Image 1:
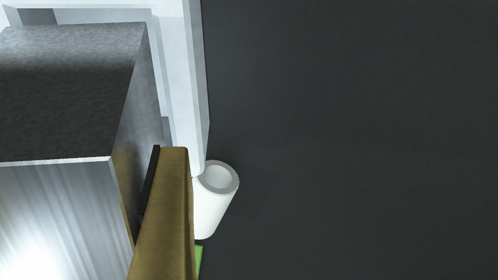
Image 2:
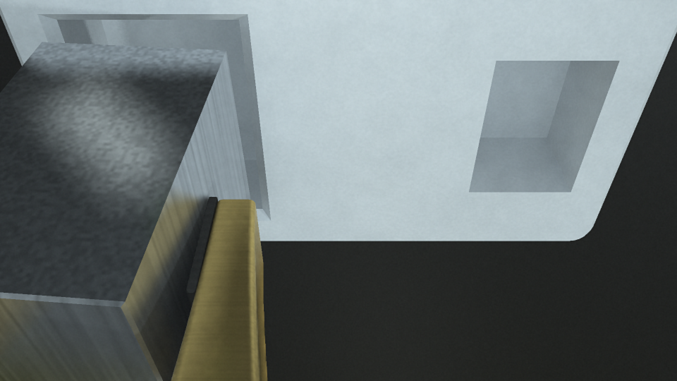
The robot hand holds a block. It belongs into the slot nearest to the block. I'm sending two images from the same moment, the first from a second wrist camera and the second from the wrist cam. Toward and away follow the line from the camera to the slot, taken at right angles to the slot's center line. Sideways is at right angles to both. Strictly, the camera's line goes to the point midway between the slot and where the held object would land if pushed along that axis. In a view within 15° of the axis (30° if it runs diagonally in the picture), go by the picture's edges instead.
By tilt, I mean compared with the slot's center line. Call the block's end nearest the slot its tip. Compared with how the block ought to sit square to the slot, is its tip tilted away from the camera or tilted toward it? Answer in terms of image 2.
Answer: Toward it
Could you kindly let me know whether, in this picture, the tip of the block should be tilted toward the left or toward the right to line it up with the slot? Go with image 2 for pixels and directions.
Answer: The tip should be tilted toward the left.
